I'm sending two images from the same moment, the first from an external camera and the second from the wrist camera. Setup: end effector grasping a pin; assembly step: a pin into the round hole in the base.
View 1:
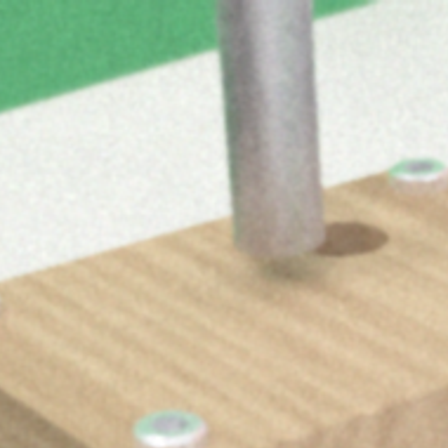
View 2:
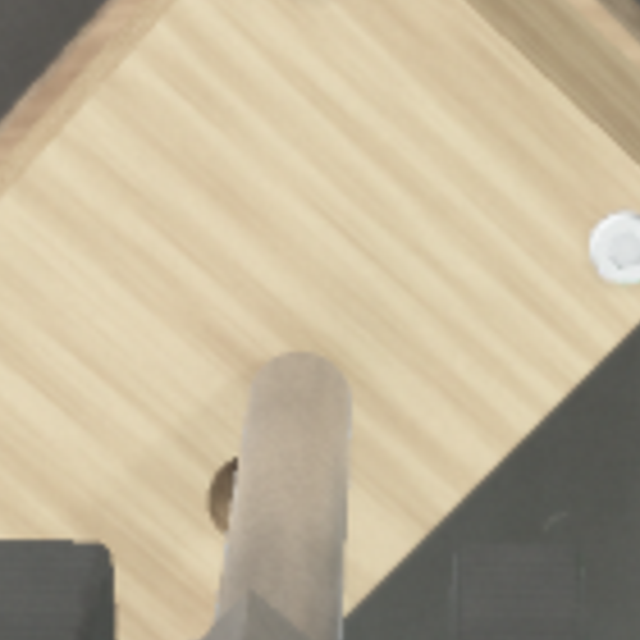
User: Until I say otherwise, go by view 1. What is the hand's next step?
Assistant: Move the pin 6 mm to the right and 9 mm further from the camera. Then guide it straight in.
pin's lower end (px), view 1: (279, 239)
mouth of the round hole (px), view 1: (341, 238)
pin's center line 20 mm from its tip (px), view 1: (265, 30)
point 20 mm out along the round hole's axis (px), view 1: (337, 38)
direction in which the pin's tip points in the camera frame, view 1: [0.06, 0.84, 0.53]
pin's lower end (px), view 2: (300, 401)
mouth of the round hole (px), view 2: (260, 502)
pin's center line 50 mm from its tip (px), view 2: (277, 632)
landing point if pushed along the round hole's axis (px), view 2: (303, 387)
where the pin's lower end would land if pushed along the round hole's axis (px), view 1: (280, 278)
